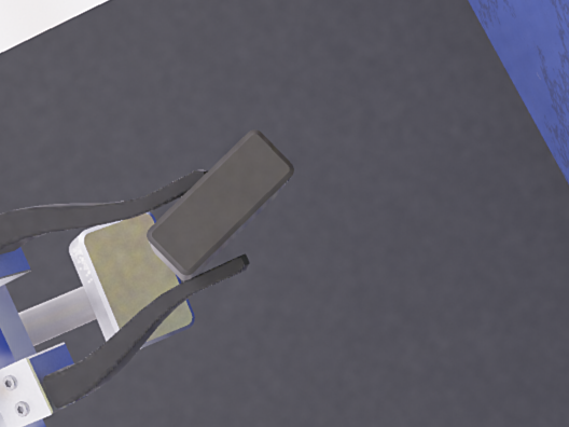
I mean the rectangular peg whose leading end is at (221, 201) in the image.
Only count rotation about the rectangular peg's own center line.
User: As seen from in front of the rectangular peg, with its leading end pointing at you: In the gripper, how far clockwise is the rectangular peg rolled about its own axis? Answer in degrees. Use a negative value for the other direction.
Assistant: -21
